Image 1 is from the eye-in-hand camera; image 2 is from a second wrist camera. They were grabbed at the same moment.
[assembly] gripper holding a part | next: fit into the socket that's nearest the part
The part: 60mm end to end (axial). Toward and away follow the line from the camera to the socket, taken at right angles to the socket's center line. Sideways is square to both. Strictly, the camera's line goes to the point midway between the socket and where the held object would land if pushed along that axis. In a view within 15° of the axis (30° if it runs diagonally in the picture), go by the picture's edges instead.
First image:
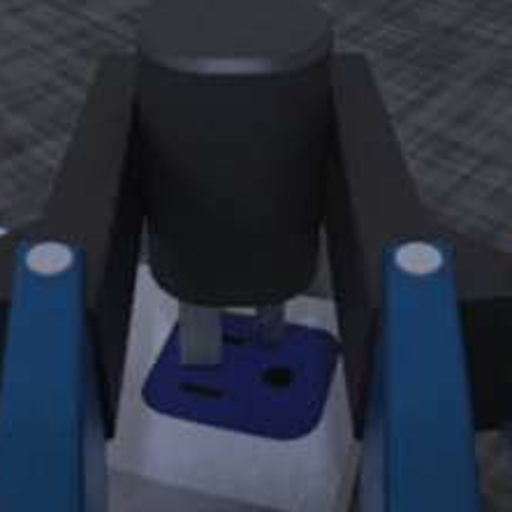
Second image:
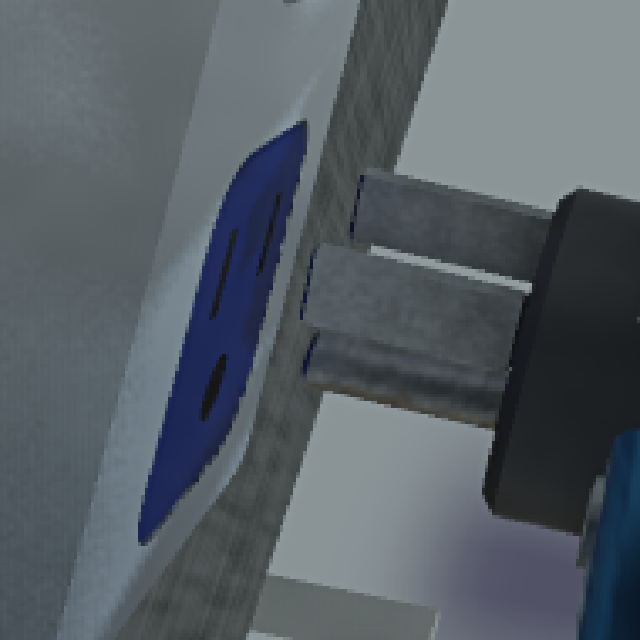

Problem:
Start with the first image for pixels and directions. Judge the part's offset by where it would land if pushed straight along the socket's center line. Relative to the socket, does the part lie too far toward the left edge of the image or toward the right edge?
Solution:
It lies too far toward the left edge.
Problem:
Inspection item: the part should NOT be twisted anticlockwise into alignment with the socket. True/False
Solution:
True
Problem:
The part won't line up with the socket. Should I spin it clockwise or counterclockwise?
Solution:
Spin it 16° clockwise.
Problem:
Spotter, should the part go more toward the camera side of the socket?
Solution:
Yes
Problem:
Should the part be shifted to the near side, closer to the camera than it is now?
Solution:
Yes
